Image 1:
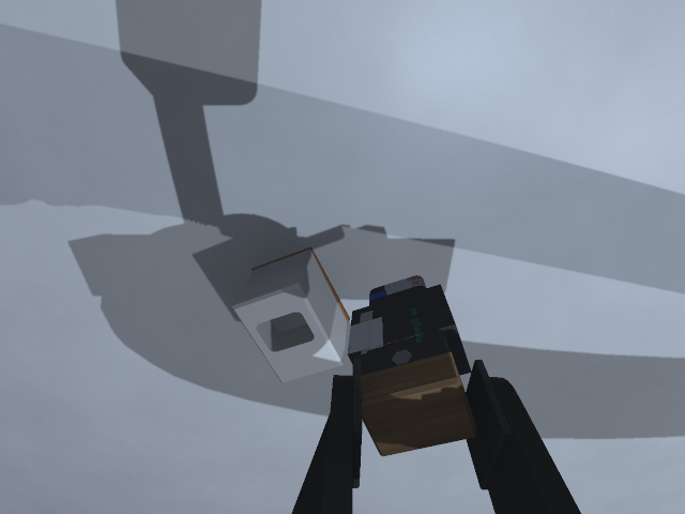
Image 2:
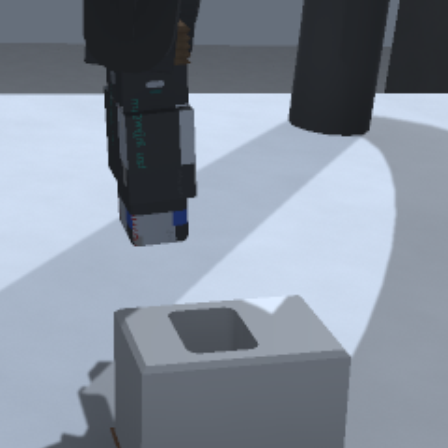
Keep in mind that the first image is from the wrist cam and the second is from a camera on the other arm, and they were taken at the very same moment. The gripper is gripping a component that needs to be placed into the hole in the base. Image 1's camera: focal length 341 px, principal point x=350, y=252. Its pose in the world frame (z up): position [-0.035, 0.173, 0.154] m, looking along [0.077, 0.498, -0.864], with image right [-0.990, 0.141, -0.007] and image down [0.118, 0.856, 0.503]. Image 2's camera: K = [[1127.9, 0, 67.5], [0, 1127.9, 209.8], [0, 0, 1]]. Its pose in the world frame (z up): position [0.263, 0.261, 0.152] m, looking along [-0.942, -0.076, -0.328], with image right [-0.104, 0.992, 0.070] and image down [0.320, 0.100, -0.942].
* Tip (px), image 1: x=400, y=297
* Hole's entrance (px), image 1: x=285, y=332
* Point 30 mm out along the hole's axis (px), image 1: x=268, y=383
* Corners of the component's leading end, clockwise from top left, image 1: x=369, y=289, x=420, y=273, x=431, y=305, x=382, y=320
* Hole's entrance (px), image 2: x=212, y=329
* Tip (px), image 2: x=153, y=230
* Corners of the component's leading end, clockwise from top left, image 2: x=119, y=220, x=171, y=214, x=188, y=240, x=133, y=247
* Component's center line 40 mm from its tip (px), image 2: x=146, y=95
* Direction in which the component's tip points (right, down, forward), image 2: [0.07, 0.93, 0.35]
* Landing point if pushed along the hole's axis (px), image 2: x=153, y=246
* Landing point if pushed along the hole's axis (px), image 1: x=399, y=291
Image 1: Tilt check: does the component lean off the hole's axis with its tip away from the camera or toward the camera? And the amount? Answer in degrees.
Away, 3 deg
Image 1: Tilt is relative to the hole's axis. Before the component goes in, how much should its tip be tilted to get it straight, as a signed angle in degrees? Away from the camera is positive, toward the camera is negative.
-3°
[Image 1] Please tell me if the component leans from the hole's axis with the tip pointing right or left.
Right
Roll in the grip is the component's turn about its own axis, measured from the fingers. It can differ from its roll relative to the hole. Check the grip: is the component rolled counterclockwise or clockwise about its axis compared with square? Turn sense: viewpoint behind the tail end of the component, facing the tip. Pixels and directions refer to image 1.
Counterclockwise
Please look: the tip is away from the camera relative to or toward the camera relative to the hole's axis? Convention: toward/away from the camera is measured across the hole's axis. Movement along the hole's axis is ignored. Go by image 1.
Toward
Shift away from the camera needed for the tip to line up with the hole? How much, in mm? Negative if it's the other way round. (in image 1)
28.7
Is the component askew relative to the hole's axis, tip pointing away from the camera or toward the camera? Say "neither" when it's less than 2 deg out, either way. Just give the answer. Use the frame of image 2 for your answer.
neither
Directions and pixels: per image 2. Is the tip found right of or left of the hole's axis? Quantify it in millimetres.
Left, 15.9 mm
